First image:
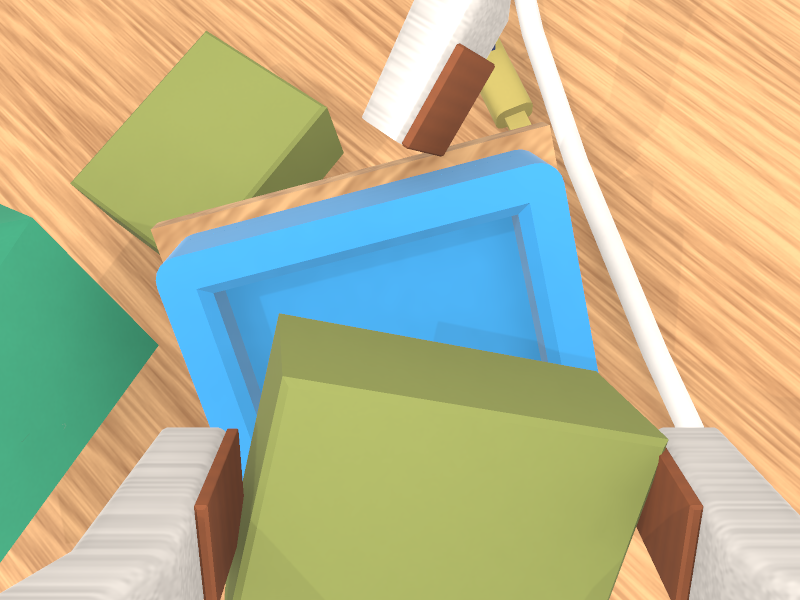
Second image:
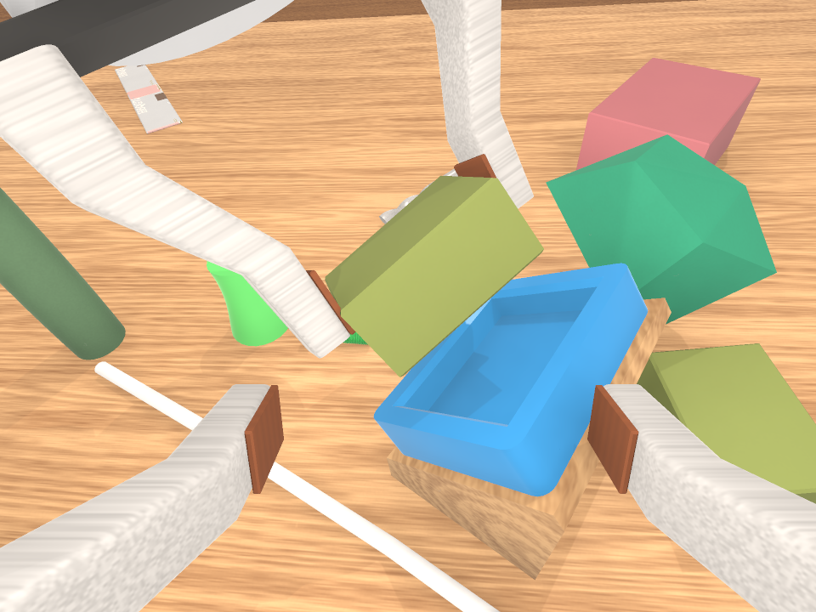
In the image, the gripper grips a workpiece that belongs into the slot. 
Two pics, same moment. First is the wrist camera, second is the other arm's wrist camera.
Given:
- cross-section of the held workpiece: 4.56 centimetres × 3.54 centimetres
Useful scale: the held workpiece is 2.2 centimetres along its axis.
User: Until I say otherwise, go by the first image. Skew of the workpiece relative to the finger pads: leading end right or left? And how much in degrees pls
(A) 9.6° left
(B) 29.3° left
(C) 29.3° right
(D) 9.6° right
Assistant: A
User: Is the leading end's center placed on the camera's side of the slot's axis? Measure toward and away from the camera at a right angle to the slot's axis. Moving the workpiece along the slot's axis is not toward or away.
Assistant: No
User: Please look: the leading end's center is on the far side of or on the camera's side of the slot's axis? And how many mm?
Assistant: 6 mm to the far side
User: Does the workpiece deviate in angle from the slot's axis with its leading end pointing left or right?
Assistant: Left
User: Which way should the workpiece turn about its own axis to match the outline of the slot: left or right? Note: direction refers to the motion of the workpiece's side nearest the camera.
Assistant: Left
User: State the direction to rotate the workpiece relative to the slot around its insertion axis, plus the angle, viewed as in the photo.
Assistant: counterclockwise, 28.5°
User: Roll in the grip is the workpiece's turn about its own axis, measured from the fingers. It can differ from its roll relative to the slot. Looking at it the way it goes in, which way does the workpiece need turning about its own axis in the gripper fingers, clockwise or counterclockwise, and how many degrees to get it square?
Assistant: 14.2° counterclockwise
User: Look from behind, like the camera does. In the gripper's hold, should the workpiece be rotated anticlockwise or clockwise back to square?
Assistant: It should be rotated anticlockwise by 14.2 degrees.
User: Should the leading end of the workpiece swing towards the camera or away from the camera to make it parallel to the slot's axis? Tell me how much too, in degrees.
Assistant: 0.7° towards
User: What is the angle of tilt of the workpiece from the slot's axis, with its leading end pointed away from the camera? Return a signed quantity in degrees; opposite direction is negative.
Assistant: 0.7
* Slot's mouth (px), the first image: (396, 368)
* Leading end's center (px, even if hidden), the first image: (412, 456)
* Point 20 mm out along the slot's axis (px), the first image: (403, 429)
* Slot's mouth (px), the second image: (494, 343)
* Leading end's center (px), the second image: (448, 296)
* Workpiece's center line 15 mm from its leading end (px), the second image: (414, 255)
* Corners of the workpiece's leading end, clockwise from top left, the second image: (374, 329), (482, 234), (541, 253), (403, 375)
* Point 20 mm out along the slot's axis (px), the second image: (458, 285)
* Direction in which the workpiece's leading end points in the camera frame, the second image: [0.60, 0.70, 0.39]
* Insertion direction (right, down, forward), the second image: [0.54, 0.77, 0.34]
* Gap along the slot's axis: 17 mm
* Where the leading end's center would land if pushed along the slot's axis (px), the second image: (479, 343)
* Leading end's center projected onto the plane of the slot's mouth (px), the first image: (405, 401)
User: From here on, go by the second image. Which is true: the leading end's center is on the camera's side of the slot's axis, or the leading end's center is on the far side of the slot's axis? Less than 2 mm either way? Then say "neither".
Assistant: Far side
